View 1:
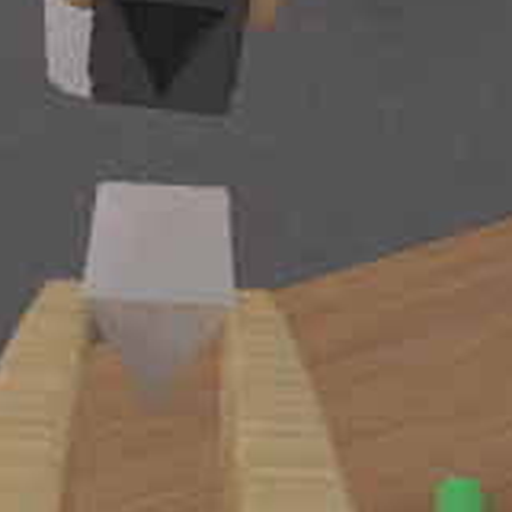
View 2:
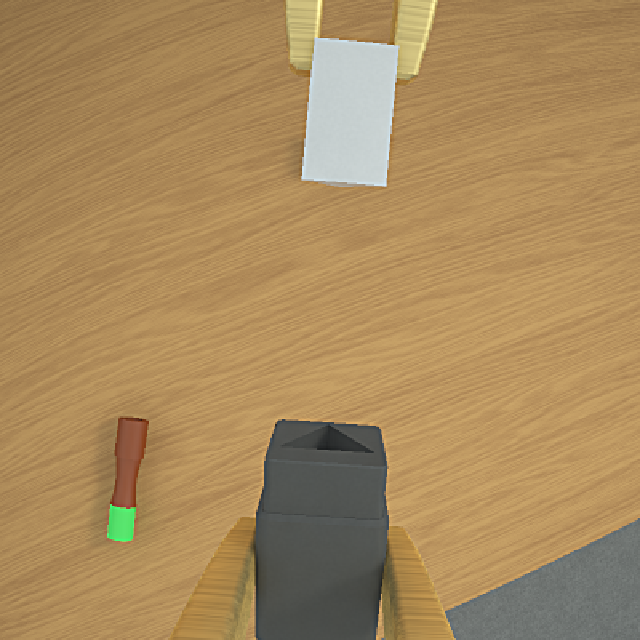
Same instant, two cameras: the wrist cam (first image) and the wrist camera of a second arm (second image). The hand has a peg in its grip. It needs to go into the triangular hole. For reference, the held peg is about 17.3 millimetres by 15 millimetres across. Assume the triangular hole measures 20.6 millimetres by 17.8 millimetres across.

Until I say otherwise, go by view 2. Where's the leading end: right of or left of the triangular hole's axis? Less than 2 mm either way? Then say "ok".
ok

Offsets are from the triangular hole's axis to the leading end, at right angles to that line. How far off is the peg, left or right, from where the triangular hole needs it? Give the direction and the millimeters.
1.0 mm left

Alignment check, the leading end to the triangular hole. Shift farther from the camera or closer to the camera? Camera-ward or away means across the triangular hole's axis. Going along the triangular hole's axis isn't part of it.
Closer

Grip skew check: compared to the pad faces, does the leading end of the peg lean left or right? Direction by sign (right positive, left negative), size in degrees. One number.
0

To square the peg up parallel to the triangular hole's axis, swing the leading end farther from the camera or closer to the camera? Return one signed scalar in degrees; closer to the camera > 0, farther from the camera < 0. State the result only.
0
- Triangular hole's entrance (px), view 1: x=167, y=35
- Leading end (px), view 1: x=161, y=218
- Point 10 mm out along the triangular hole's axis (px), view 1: x=166, y=54
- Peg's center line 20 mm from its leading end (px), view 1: x=158, y=290
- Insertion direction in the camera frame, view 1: [-0.02, -0.45, 0.89]
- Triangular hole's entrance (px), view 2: x=327, y=440
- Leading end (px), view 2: x=342, y=184
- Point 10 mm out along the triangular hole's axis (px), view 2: x=330, y=396
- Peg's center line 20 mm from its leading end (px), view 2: x=350, y=95
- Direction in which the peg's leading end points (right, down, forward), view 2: [-0.09, 0.92, 0.37]
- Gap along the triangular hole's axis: 55.3 mm
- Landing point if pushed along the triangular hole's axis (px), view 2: x=323, y=429
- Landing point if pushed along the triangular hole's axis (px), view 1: x=168, y=77

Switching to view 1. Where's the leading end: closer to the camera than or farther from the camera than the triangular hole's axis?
Farther

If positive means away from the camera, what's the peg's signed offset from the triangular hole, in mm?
+7.9 mm
